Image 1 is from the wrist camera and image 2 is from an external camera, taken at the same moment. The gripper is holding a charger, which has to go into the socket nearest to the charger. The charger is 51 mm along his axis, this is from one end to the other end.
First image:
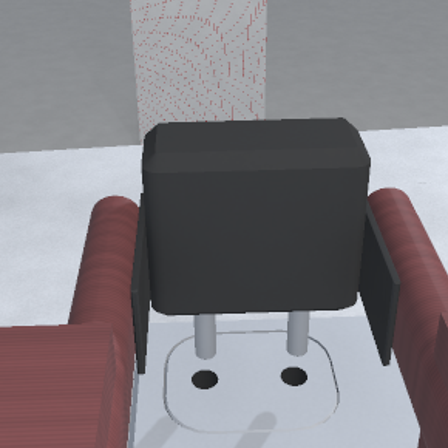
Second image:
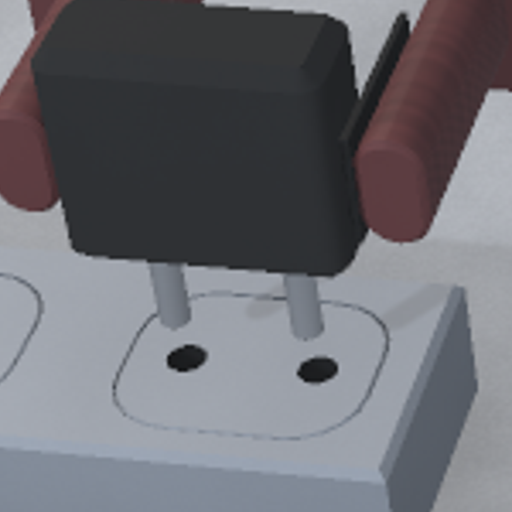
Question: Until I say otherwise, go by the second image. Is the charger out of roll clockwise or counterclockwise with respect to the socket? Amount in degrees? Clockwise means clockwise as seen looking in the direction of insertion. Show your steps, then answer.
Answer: Across its bottom, its midline runs from (161, 319) to (323, 333)
Matched to the socket, that would run from (161, 319) to (323, 333)
So it's rolled about 0°
Final answer: 0°

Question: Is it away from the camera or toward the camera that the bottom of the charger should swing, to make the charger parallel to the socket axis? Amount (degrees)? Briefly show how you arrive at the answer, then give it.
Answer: If it were straight, the charger would be seen about 50° from end-on
It's seen about 51° from end-on
Its tail end leans 51 - 50 = 1° away from the camera, so its bottom points toward the camera
Final answer: Away, 1°
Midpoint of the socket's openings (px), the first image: (249, 377)
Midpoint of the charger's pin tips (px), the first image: (251, 352)
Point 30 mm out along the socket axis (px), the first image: (250, 263)
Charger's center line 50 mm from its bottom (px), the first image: (253, 137)
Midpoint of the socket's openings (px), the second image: (252, 364)
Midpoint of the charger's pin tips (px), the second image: (242, 326)
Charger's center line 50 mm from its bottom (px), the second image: (188, 33)
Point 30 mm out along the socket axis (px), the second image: (221, 196)
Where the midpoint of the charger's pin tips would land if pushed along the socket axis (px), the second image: (249, 364)
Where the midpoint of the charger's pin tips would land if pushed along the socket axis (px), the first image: (251, 377)
